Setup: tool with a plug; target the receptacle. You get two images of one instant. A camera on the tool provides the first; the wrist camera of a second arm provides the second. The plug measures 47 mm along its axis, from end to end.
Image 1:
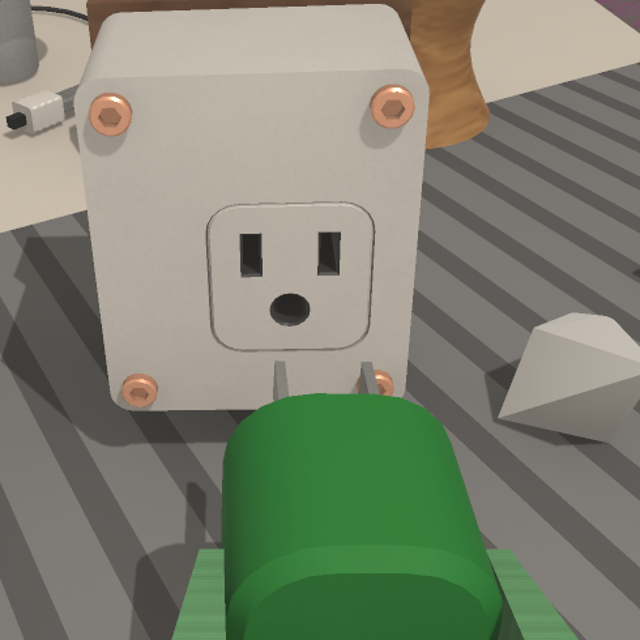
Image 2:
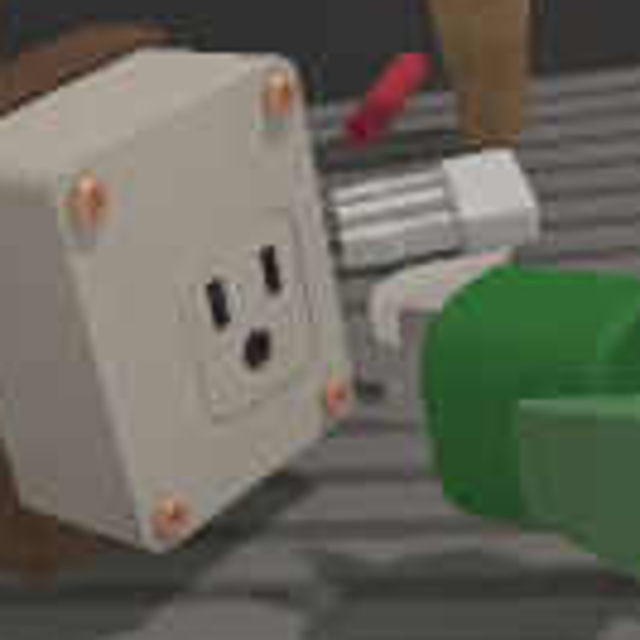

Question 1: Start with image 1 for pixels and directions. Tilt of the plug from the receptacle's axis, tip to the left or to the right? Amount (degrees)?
2° left
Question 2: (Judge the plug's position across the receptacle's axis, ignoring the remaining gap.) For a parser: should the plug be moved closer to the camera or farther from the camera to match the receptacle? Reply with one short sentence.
It should be moved closer to the camera.
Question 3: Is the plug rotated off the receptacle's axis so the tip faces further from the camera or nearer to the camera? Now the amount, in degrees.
2° further
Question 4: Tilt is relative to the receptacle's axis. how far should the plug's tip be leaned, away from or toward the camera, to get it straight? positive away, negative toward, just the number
-2°
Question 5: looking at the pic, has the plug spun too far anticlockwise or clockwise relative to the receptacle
clockwise
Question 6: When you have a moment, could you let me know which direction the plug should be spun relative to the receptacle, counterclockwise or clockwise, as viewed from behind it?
Counterclockwise
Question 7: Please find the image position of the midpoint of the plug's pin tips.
(319, 404)
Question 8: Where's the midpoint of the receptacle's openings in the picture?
(289, 281)
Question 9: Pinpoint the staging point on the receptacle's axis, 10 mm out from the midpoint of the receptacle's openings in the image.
(292, 316)
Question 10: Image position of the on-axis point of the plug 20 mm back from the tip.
(333, 499)
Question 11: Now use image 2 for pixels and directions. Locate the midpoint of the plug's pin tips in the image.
(381, 372)
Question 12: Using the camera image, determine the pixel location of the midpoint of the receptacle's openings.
(251, 316)
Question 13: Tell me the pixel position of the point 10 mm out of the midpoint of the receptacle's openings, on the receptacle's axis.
(298, 326)
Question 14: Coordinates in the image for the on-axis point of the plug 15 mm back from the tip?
(461, 385)
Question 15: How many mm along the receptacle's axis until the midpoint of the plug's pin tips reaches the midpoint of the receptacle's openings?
22.4 mm
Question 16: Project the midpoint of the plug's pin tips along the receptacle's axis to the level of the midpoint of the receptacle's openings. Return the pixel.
(274, 349)
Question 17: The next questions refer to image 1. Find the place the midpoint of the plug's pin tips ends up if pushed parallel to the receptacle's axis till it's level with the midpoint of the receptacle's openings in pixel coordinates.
(310, 317)
